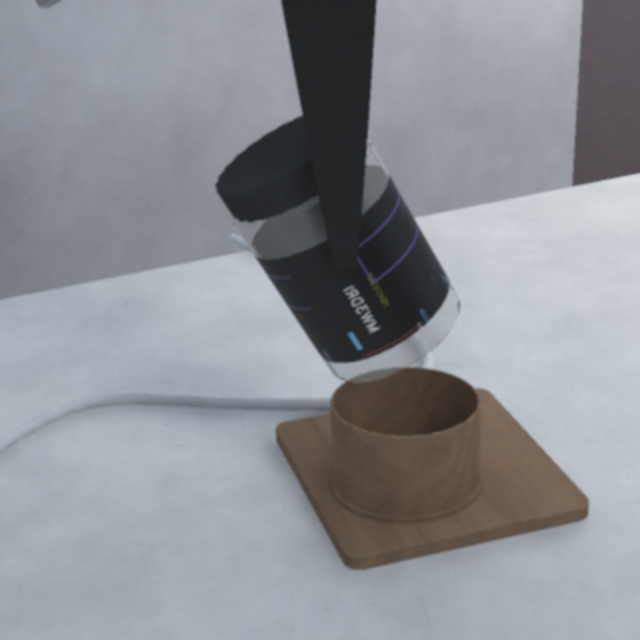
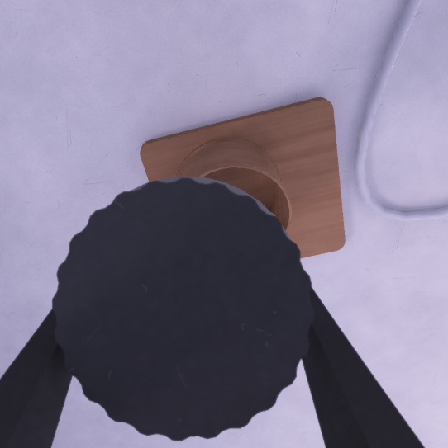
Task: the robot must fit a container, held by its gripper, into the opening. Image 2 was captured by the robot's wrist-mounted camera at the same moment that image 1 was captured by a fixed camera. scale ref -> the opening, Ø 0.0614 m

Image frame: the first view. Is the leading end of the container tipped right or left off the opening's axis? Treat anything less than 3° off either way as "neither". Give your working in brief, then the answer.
Leading end at (396, 336)
50 mm back along its center line: (334, 235)
If it were straight, that would be at (395, 216)
The difference has a component of 61.6 px left
At about 2.66 px/mm, that's 61.6 / 2.66 = 23.2 mm
Its back end leans asin(23.2 / 50) = 28° that way, so its leading end points right
So: right
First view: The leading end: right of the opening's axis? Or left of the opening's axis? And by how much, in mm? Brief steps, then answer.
Leading end at (396, 336), opening at (405, 400)
Gap along the axis ≈ 39.4 mm
Pushed straight in, it lands at (397, 423)
Its miss has a component of 8.7 px left
Scale that way ≈ 2.41 px/mm
Offset = 8.7 / 2.41 = 3.6 mm
So: 3.6 mm left
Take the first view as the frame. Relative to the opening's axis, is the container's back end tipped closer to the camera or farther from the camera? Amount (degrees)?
6° closer
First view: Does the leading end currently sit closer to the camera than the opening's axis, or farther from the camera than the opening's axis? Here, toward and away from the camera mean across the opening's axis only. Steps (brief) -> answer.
The first view: leading end at (396, 336), opening at (405, 400)
The second view: leading end at (197, 253), opening at (233, 219)
Let g be the gap along the axis, d the offset away from the first view's camera, and s the offset to the right in the first view
s ≈ -3.6 mm
In the first view it looks 25.2 mm out along the axis: 0.88 g + 0.47 d = 25.2
In the second view it looks -18.5 mm across the axis (right is positive): 0.96 d - 0.29 s = -18.5
Solving: g = 39.5 mm, d = -20.4 mm
So: closer
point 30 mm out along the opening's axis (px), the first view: (405, 335)
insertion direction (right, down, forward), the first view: [-0.02, 0.91, 0.42]
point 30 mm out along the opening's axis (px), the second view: (239, 251)
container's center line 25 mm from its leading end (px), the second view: (195, 262)
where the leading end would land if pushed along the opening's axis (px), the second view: (197, 210)
